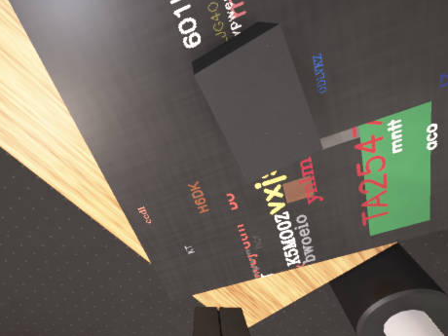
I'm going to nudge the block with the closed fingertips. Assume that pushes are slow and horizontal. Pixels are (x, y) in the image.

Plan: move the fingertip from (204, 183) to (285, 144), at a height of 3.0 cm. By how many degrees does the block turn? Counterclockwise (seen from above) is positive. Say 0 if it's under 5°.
44
